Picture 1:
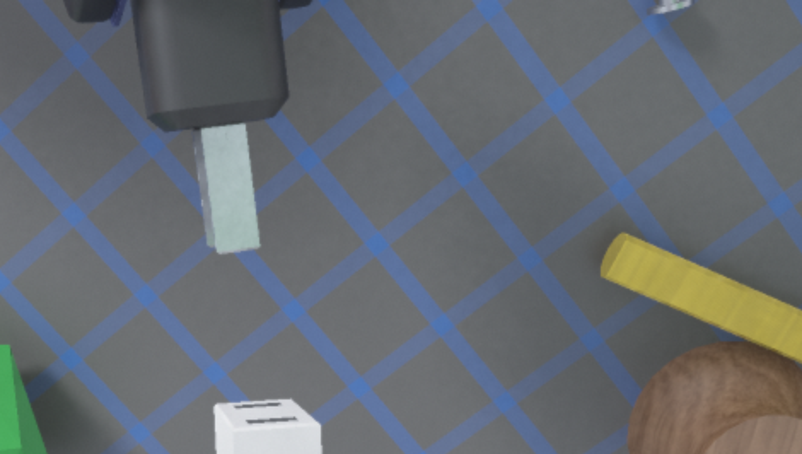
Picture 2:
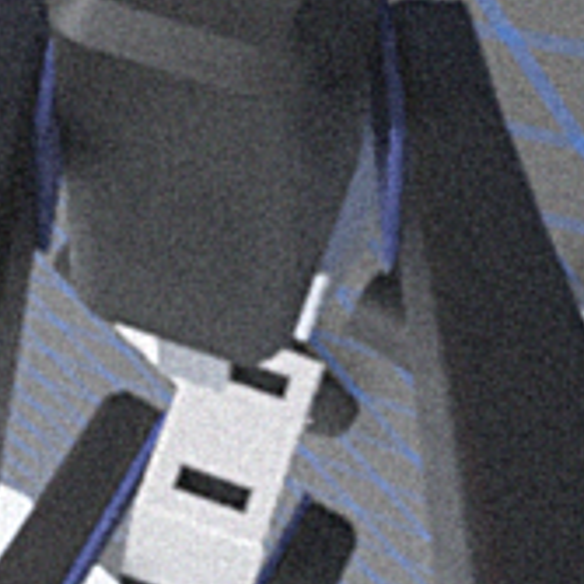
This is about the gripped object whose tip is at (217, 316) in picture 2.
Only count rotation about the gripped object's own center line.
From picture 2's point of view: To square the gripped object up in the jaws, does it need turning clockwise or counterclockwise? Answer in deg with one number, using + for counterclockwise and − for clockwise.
19
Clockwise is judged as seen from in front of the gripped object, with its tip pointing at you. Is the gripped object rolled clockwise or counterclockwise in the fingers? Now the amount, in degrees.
19° counterclockwise
